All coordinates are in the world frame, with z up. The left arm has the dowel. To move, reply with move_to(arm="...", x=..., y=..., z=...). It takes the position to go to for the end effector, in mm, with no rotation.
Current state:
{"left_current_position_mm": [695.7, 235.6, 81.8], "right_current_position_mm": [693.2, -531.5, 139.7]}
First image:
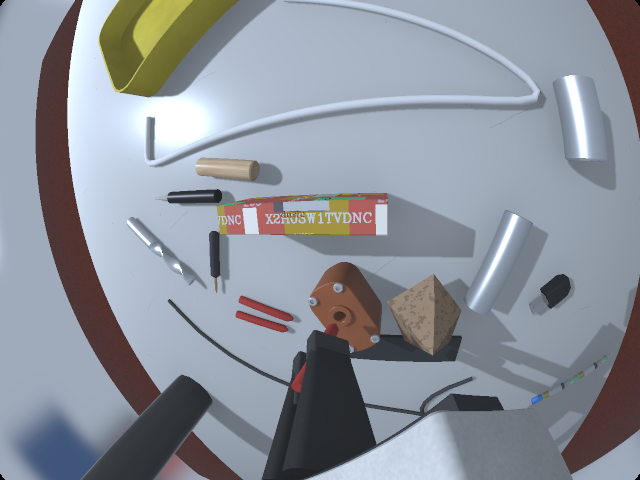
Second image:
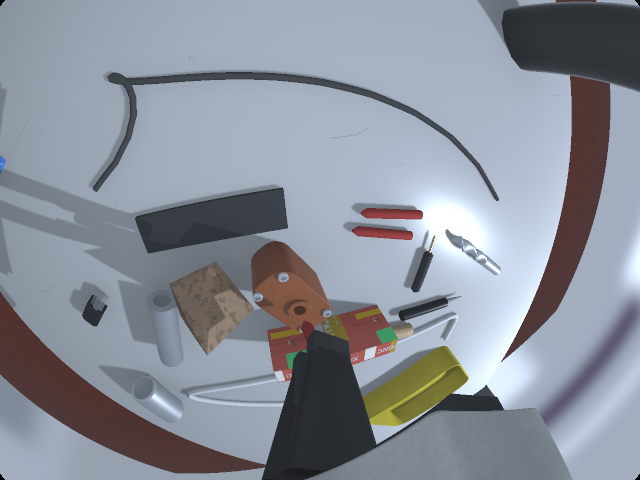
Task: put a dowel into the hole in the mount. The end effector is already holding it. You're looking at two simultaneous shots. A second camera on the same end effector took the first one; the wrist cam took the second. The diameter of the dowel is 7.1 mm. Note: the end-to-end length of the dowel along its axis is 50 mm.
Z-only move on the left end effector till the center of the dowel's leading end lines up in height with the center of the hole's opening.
move_to(arm="left", x=695.7, y=235.6, z=72.2)
